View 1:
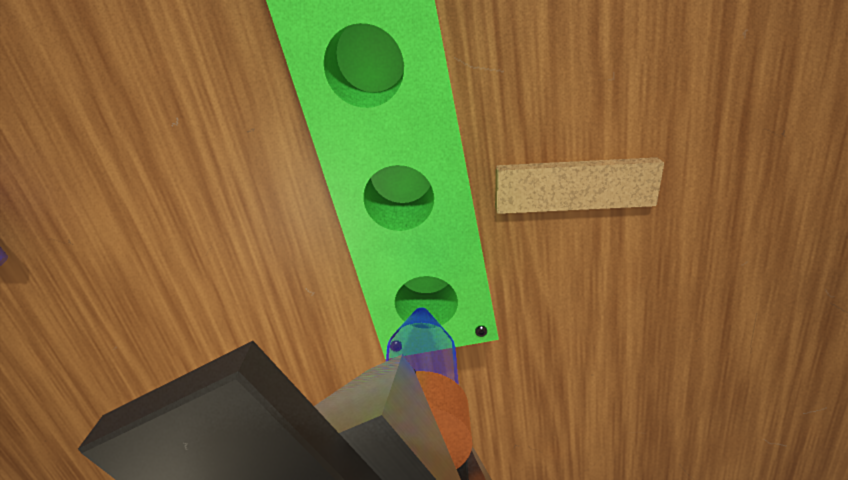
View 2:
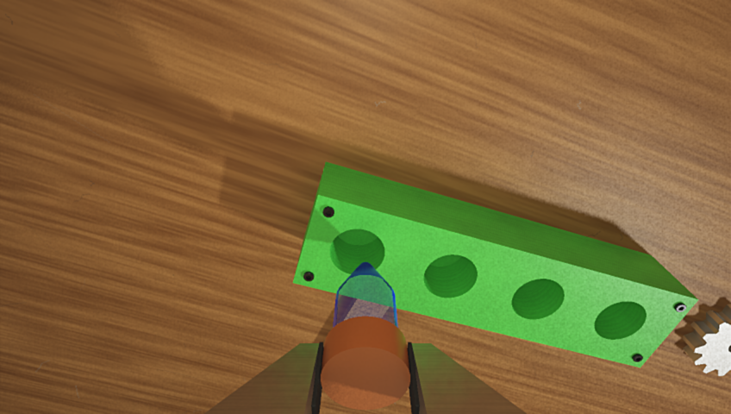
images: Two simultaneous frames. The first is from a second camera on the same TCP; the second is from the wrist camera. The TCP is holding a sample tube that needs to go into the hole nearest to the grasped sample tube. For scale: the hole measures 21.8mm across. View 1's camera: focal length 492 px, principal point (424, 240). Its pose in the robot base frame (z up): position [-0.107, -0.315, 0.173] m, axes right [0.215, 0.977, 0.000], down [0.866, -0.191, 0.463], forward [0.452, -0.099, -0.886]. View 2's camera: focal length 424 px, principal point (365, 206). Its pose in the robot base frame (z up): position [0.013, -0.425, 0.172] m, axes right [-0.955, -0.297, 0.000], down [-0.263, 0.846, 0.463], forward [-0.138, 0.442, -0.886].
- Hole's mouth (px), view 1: (426, 303)
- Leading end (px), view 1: (421, 313)
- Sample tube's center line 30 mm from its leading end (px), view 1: (420, 380)
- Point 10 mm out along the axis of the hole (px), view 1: (426, 320)
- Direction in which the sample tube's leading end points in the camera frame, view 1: [0.00, -0.46, 0.89]
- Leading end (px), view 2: (365, 267)
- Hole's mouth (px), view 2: (357, 252)
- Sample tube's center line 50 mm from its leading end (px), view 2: (365, 377)
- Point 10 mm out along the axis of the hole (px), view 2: (356, 267)
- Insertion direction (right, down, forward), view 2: [0.00, -0.46, 0.89]
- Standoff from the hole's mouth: 10 mm
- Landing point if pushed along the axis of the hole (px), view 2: (365, 252)
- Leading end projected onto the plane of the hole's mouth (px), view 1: (421, 296)
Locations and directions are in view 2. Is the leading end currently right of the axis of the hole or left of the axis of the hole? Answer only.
Right
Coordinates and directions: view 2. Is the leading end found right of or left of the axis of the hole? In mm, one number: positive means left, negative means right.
-3
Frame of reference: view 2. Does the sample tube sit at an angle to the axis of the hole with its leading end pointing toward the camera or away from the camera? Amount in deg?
0°
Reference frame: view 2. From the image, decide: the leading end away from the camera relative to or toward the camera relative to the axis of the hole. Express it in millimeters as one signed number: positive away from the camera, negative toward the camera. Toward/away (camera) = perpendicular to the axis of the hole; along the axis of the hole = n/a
0
